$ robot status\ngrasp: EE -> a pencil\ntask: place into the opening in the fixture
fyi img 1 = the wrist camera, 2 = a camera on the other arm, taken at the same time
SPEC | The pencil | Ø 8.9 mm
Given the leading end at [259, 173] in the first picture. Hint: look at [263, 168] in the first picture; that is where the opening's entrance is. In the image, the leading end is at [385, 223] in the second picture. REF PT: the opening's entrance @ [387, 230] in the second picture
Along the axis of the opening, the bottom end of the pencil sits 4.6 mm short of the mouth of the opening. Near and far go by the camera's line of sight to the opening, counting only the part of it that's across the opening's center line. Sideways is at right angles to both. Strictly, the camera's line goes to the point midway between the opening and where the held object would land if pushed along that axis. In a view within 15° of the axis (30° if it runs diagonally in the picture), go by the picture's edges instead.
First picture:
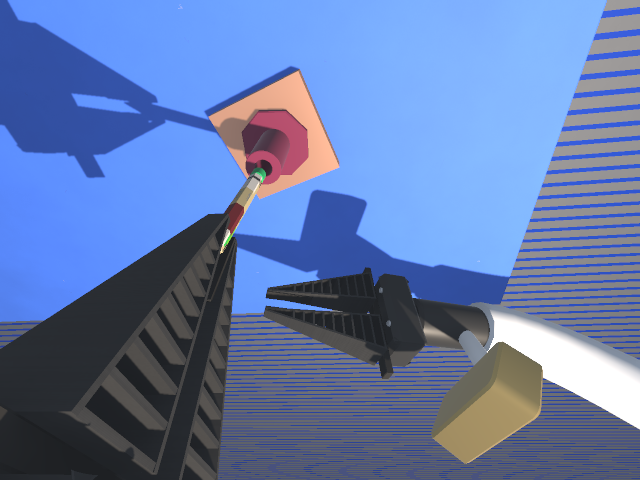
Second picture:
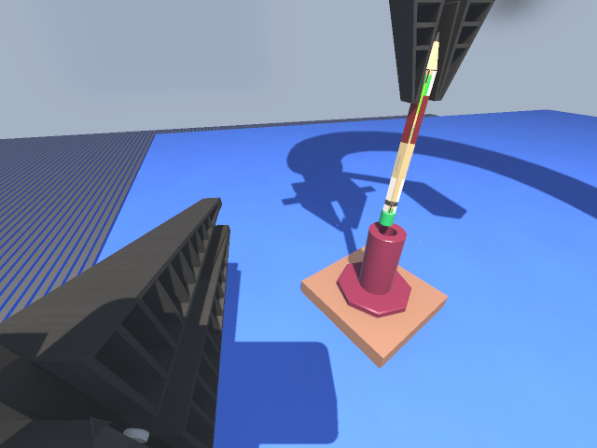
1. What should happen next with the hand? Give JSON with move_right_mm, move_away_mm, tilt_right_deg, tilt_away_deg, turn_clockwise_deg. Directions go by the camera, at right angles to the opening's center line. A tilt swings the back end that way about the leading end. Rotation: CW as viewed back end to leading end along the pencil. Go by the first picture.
{"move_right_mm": 0.7, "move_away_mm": -2.3, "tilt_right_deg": 2, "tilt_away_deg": 2, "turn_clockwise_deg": 0}
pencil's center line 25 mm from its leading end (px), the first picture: [250, 188]
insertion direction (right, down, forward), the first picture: [0.04, -0.59, 0.81]
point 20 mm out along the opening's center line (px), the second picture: [394, 204]
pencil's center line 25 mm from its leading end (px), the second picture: [395, 188]
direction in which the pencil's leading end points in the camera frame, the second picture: [-0.06, 0.85, 0.52]
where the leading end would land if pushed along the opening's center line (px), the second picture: [384, 229]
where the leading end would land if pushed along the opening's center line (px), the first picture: [260, 170]
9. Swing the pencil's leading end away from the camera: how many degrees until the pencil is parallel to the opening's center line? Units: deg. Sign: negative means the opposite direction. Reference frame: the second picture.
3
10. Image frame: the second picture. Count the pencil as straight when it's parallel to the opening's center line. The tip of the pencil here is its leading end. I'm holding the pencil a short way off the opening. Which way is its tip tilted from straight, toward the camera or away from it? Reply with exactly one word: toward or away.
toward
